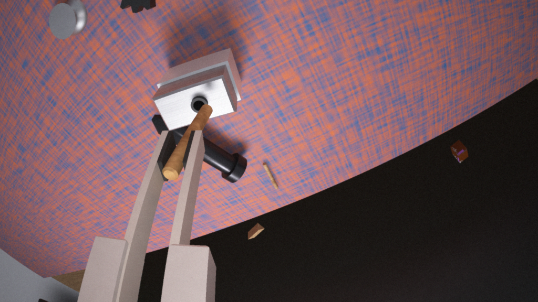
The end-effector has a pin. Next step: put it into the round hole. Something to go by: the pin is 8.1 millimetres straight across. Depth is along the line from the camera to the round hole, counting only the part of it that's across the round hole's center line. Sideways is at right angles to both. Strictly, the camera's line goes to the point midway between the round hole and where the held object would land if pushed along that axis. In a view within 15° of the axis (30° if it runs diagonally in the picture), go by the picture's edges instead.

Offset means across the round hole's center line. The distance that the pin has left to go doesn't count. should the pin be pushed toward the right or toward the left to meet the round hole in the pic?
toward the left
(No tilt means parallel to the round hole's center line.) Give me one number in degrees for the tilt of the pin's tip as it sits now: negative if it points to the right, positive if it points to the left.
-9°
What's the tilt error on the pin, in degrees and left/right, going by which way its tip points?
9° right
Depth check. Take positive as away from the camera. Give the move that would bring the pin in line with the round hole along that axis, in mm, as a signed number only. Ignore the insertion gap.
+4.6
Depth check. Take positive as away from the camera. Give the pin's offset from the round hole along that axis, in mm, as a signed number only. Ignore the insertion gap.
-4.6
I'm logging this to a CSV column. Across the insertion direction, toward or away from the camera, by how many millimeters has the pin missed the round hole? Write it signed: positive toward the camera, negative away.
4.6
